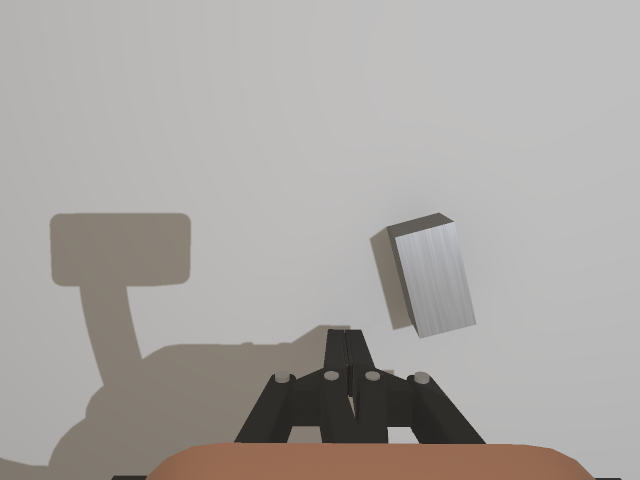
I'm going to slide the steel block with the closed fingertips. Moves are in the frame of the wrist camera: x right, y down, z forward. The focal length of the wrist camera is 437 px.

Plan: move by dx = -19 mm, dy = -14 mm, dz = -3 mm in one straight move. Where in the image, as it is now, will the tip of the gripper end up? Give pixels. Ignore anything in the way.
(295, 310)

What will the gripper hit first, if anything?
Nothing

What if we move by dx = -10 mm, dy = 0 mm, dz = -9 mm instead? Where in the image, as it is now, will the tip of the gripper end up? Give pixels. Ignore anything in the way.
(320, 348)
